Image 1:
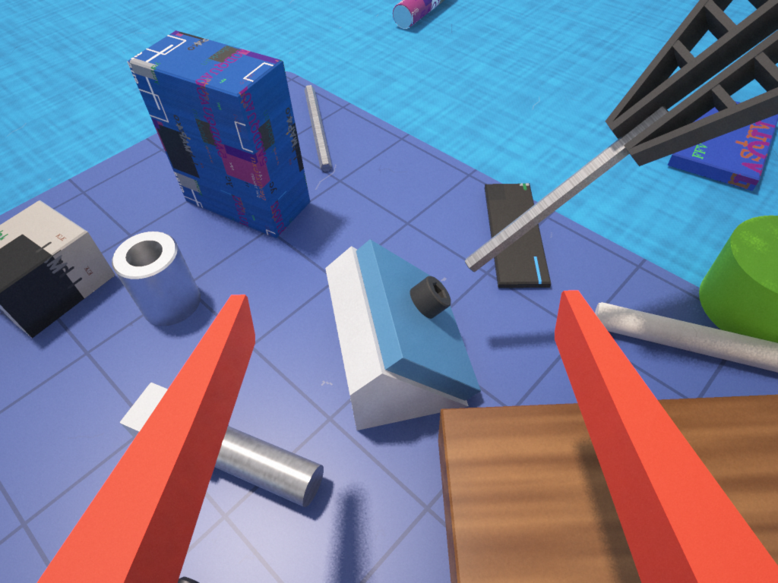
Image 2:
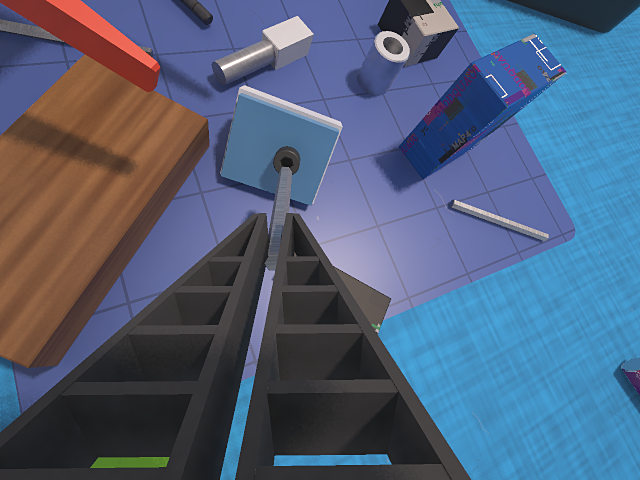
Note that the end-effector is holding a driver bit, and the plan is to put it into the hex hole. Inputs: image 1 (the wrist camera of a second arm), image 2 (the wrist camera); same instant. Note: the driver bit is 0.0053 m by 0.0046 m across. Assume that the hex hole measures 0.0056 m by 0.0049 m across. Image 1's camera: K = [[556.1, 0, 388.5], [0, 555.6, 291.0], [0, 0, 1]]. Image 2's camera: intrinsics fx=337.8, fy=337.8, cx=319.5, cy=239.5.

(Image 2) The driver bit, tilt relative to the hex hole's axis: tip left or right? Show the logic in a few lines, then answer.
Tip at x=285, y=172
50 mm back along its center line: x=278, y=231
If it were straight, that would be at x=271, y=229
The difference has a component of 6.6 px right
At about 3.62 px/mm, that's 6.6 / 3.62 = 1.8 mm
Its back end leans asin(1.8 / 50) = 2° that way, so its tip points left
Final answer: Left
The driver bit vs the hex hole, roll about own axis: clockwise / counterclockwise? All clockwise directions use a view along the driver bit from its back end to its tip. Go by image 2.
Counterclockwise
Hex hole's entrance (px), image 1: x=439, y=290
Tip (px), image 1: x=469, y=266
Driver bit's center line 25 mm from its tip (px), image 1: x=536, y=213
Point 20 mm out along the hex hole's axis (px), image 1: x=490, y=253
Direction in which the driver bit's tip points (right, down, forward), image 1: [-0.71, 0.58, 0.41]
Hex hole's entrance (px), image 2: x=286, y=163
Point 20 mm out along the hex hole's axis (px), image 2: x=282, y=178
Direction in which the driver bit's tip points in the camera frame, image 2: [-0.05, -0.50, 0.86]
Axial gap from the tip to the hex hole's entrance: 12.5 mm
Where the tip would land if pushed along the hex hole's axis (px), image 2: x=287, y=163
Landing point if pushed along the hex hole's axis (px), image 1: x=438, y=288
